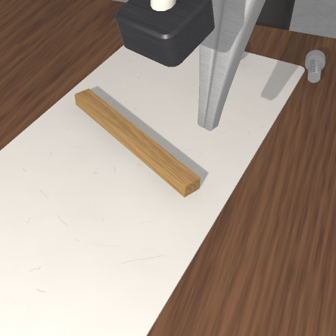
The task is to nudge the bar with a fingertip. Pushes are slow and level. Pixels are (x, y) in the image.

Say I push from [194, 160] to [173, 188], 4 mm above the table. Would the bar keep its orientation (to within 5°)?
No.

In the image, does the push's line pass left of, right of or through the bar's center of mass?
Right of it

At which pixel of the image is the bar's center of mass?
[131, 137]

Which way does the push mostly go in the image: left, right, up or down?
down
